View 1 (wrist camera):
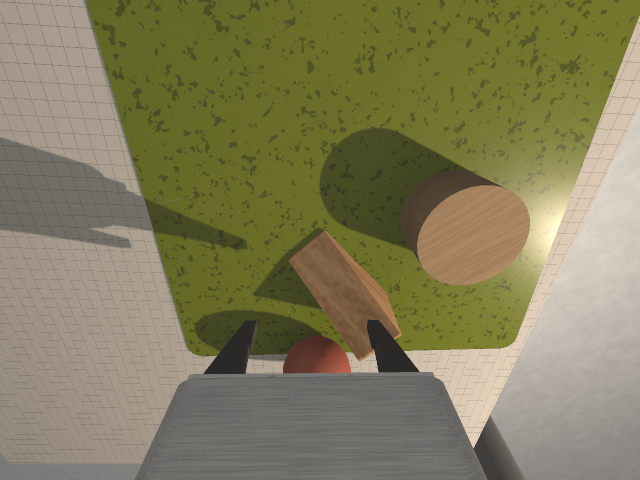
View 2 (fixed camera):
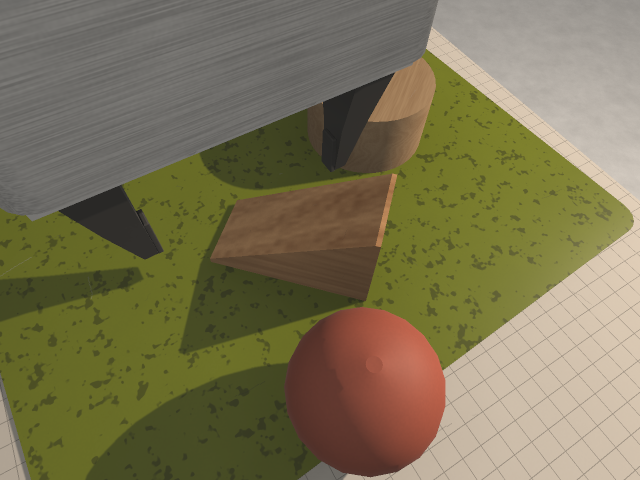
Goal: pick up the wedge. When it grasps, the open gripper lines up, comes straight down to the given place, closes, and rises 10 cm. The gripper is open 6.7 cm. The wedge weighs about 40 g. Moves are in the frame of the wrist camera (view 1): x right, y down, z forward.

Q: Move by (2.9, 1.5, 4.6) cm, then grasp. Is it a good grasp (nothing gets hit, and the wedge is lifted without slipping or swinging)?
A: No
